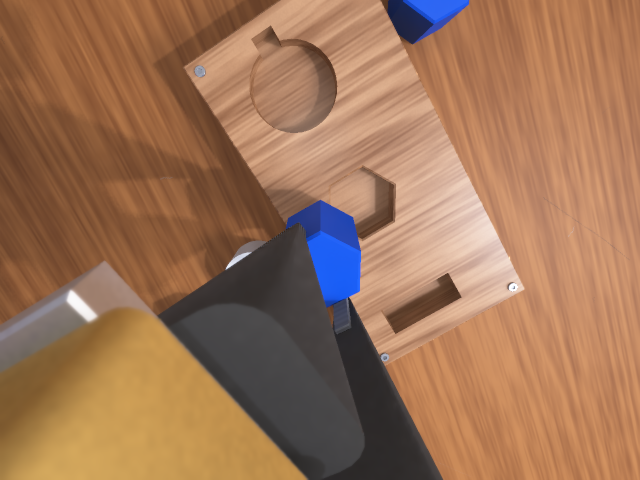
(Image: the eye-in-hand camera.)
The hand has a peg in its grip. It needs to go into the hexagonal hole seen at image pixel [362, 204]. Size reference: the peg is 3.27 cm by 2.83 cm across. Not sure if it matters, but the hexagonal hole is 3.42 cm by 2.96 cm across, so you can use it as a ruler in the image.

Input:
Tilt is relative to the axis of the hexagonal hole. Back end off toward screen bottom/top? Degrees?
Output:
Toward screen bottom, 9°
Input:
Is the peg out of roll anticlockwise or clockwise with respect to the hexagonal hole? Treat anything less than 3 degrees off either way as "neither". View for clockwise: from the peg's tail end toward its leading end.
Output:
neither
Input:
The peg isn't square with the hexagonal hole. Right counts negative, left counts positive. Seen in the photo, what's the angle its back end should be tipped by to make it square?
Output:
-2°
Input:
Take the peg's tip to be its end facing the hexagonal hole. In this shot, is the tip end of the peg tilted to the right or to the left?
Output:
It's tilted to the right.
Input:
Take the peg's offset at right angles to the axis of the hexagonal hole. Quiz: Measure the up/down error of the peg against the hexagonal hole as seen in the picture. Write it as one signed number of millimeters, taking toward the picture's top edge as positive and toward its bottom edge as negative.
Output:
-12 mm
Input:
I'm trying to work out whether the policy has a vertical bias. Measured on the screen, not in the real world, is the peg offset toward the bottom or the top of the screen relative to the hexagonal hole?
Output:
Bottom
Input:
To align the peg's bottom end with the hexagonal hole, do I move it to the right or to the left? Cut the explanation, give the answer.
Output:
right
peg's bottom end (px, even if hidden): x=320, y=234
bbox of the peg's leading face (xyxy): [290, 203, 350, 262]
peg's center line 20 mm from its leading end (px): x=320, y=253
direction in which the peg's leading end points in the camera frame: [0.00, -0.41, 0.91]
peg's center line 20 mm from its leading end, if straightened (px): x=322, y=246
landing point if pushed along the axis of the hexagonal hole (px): x=320, y=228
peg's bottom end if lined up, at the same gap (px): x=365, y=208
